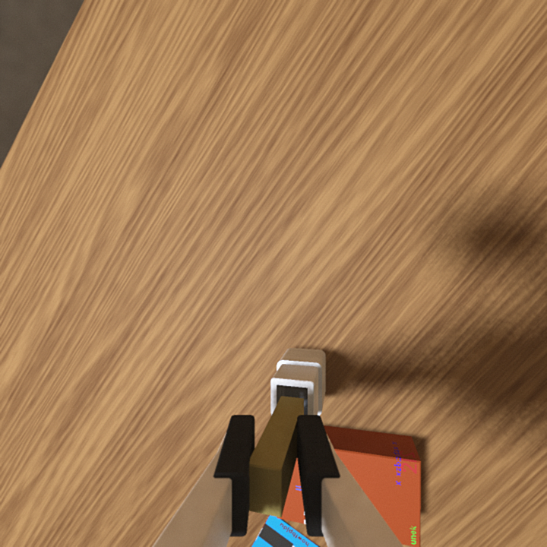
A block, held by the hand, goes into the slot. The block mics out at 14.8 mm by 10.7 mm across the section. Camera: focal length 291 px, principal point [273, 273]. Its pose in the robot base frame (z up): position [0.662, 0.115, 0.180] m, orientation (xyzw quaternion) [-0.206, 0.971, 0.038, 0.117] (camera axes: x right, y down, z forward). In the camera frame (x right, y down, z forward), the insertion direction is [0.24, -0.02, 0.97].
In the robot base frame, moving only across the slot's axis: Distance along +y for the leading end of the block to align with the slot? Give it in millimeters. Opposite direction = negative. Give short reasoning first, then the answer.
Move right ≈ -1.3 mm, along [-1.00, -0.07, 0.00]
Move to the far side ≈ -1.6 mm, along [-0.07, 1.00, 0.00]
y: -1.3 × -0.07 + -1.6 × 1.0 = -1.5 mm
Answer: -1.5

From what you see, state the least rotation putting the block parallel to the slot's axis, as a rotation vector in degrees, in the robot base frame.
[0, 0, 0]

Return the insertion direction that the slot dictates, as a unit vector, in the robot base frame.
[0.00, 0.00, -1.00]

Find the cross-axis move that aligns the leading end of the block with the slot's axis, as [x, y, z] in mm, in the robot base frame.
[1.4, -1.5, 0.0]

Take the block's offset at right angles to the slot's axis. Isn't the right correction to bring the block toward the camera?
Yes

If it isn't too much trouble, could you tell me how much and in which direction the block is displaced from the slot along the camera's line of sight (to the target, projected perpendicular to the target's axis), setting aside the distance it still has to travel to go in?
1.6 mm away from the camera

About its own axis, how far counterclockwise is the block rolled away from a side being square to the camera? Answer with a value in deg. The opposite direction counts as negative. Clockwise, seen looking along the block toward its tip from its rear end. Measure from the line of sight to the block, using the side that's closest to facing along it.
+19

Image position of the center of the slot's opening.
[292, 406]

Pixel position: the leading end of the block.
[292, 412]

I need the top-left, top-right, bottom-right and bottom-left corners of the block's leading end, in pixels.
[281, 395], [304, 398], [304, 429], [281, 426]

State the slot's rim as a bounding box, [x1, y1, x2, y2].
[276, 384, 307, 428]

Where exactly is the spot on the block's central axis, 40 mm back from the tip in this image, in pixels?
[271, 471]

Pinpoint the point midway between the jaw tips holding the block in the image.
[275, 437]

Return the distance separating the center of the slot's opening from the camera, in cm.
15.1 cm

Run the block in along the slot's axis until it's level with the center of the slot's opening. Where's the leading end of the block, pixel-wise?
[293, 410]
